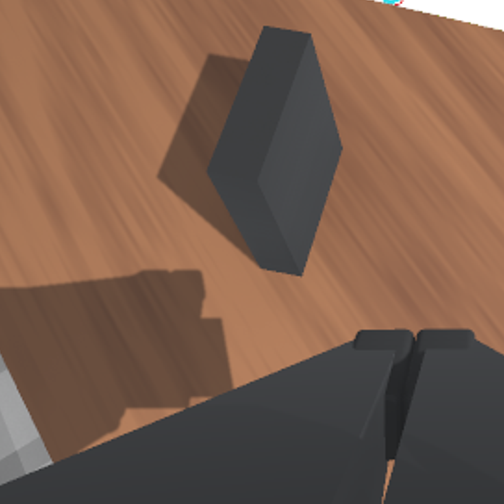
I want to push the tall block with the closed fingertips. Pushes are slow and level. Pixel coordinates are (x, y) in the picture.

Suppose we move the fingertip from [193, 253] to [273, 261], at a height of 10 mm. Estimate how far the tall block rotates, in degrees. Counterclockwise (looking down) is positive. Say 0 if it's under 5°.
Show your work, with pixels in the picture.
In the picture, it goes mostly right.
The center of mass is at [284, 158]. Projected to the push's height, it's at [298, 193].
The push's line passes below the center of mass.
Pushing right, below the center of mass, turns it counterclockwise.
Answer: 26
